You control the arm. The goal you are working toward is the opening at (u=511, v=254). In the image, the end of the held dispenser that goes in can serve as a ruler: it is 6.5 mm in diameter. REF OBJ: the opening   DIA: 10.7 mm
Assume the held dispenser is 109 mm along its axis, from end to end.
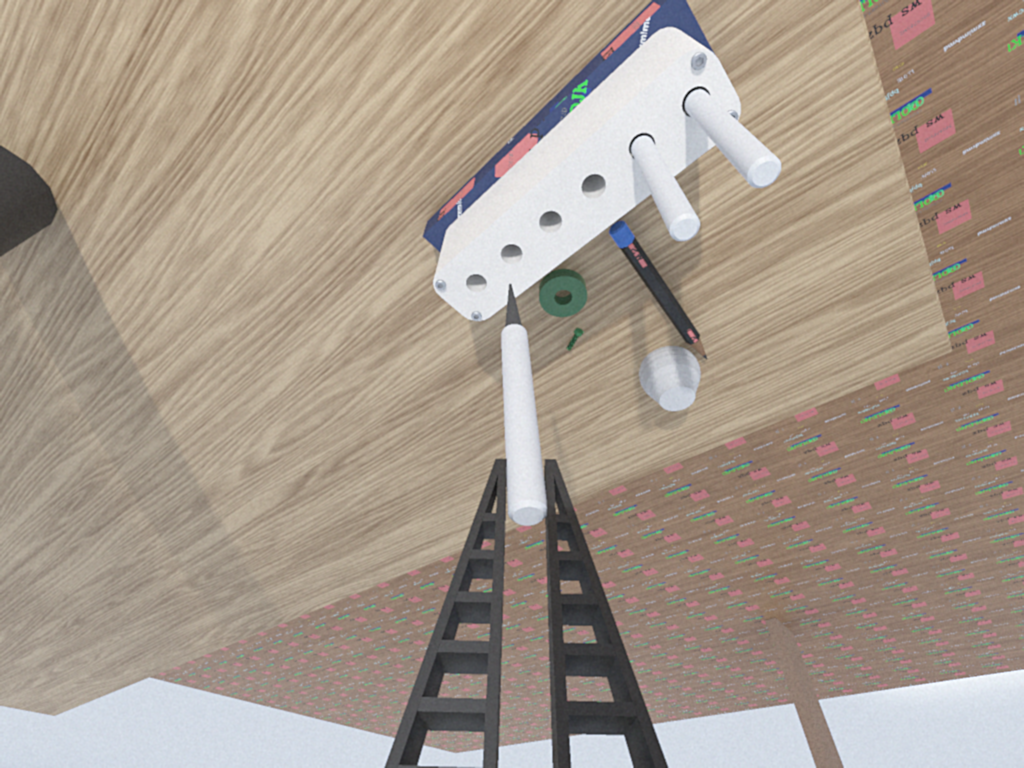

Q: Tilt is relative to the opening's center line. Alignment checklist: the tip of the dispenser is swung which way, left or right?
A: left

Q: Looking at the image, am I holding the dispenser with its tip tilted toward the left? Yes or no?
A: Yes

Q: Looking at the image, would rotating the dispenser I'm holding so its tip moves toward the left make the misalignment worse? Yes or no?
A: Yes

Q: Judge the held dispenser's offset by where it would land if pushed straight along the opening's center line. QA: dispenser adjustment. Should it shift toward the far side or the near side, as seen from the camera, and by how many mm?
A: Far side, 11.1 mm

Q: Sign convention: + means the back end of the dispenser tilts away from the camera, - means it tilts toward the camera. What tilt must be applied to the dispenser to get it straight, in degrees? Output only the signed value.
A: +5.2

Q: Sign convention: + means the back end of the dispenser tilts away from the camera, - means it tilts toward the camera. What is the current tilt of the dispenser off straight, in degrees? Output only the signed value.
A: -5.2

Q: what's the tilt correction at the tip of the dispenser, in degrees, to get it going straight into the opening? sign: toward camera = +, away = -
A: +5.2°
